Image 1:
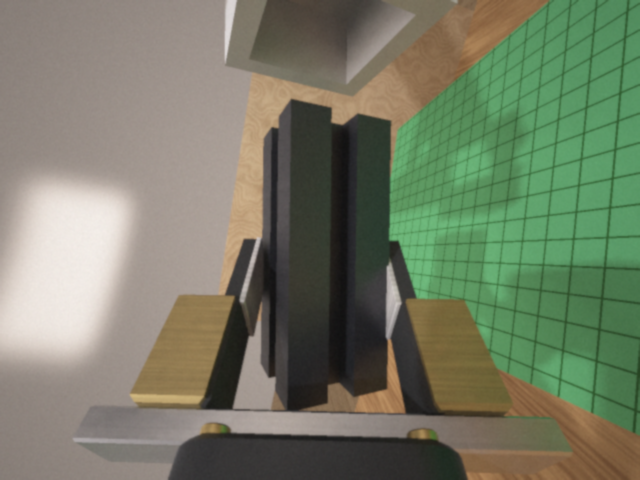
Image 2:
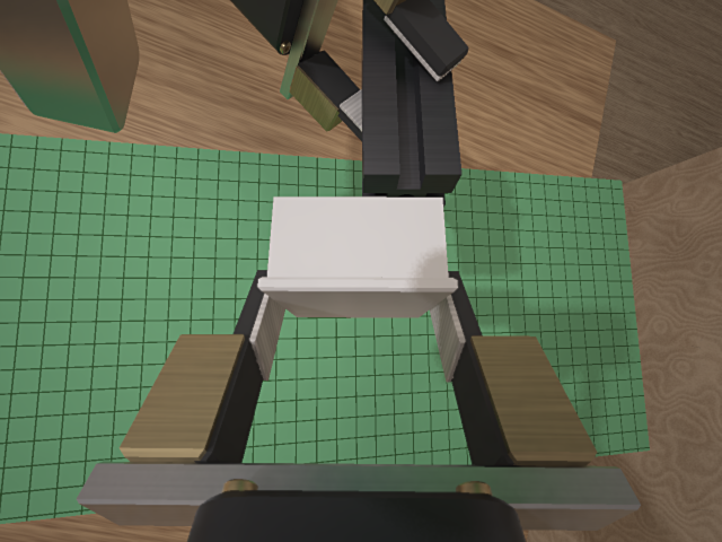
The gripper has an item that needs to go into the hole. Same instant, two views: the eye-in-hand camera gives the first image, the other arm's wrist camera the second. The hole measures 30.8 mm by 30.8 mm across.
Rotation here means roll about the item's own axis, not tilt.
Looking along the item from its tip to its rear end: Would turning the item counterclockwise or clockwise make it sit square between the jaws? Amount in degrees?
clockwise, 24 degrees
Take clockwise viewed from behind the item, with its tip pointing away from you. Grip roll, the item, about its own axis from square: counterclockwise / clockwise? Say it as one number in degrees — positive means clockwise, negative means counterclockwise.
24
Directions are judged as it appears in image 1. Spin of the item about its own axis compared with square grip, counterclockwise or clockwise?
clockwise
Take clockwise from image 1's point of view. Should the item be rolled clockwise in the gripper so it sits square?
no
